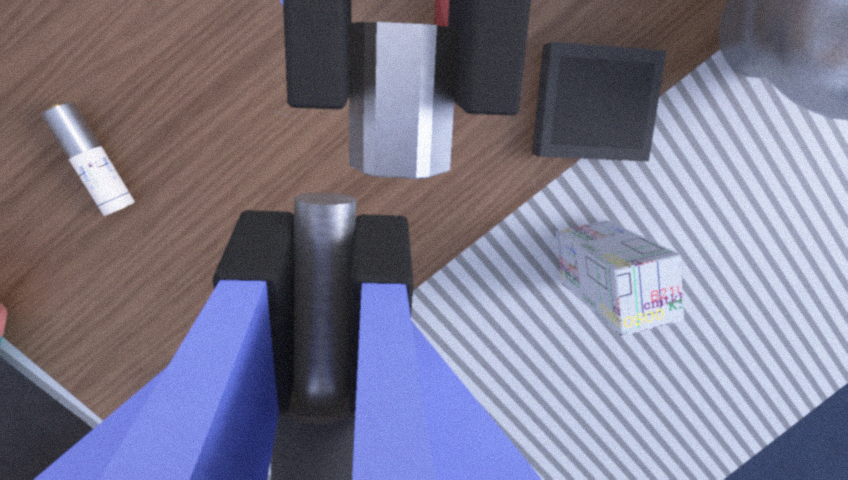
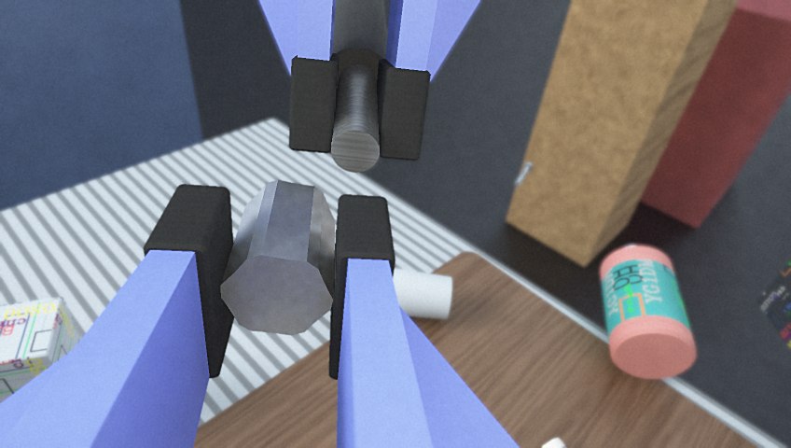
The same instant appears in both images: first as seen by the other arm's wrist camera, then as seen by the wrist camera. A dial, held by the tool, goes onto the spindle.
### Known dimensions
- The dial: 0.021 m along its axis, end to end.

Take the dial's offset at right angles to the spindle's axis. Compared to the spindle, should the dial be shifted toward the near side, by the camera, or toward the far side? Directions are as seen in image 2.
Toward the near side, 13.4 mm.
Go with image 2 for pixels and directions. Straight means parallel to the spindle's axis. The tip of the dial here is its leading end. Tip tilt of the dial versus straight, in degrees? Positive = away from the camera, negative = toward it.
+4.2°
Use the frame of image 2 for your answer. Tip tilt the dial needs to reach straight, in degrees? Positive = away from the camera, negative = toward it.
-4.2°
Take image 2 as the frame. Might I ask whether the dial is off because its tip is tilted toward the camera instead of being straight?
No
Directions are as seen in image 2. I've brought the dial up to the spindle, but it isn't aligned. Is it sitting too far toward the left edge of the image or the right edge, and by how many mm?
The left edge, 9.8 mm
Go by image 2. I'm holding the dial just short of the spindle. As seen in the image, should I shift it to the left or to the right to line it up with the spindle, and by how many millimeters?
To the right, 9.8 mm
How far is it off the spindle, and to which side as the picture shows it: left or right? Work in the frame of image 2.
9.8 mm to the left
